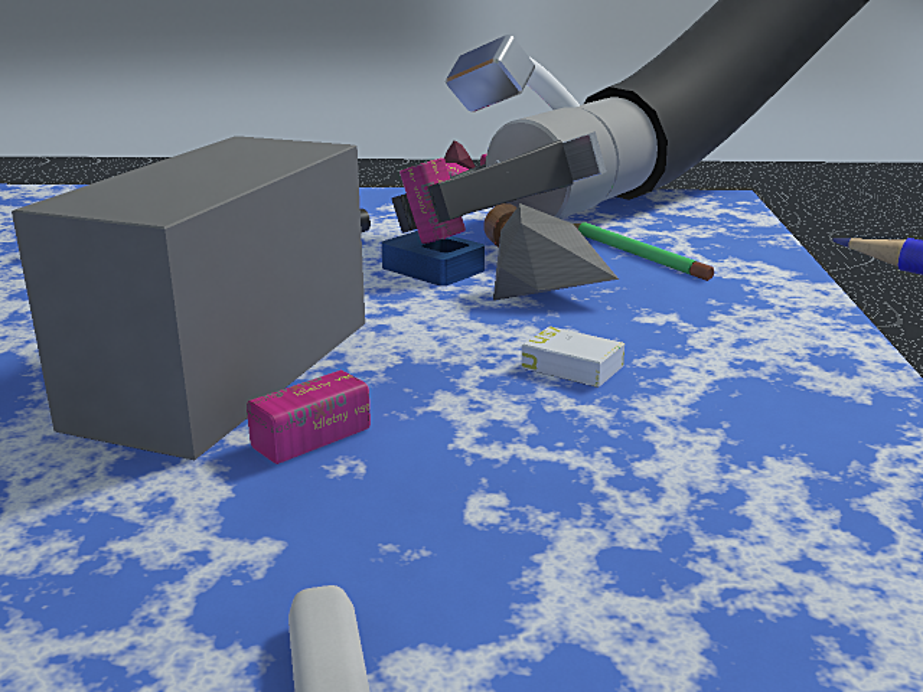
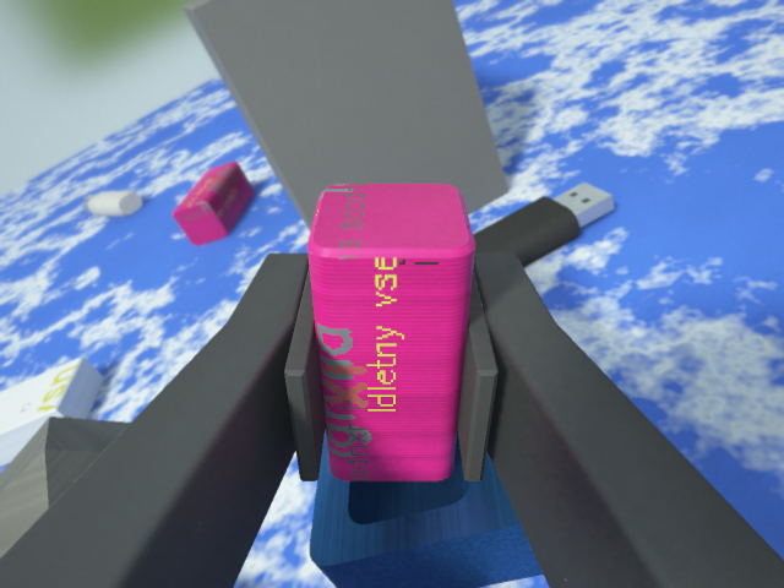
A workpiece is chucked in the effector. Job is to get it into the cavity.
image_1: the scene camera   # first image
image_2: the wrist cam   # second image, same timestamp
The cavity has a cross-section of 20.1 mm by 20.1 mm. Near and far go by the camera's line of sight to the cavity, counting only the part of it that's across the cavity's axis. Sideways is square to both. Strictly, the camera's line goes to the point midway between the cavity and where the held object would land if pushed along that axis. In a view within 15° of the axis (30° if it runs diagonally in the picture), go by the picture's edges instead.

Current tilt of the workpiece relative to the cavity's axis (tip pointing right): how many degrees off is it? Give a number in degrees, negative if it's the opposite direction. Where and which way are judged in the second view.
-20
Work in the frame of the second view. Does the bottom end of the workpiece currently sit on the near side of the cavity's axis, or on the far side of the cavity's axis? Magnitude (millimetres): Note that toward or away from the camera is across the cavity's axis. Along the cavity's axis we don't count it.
1.8 mm to the far side
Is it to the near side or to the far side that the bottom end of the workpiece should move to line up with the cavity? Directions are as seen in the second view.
near side
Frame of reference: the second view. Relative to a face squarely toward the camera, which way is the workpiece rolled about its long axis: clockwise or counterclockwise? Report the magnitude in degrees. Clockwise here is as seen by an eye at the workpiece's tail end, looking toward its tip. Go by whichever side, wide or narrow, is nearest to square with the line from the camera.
0 degrees
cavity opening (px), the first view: (445, 245)
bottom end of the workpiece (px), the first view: (444, 237)
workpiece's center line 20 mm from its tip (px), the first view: (432, 201)
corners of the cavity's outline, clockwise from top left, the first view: (418, 246), (444, 237), (472, 244), (446, 253)
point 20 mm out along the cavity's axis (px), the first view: (445, 208)
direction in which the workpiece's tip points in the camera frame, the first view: [0.29, 0.94, 0.16]
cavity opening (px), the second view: (405, 459)
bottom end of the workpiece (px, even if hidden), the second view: (391, 434)
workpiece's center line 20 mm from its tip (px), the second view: (391, 338)
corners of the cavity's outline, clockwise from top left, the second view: (353, 426), (457, 397), (472, 500), (346, 529)
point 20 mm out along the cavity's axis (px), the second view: (357, 378)
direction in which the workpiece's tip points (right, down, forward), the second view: [0.00, 0.83, 0.56]
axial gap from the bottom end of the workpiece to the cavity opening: 4.9 mm
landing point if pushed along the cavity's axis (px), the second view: (401, 451)
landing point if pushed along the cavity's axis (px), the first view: (444, 246)
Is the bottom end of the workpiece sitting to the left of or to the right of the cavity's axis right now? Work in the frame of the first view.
left
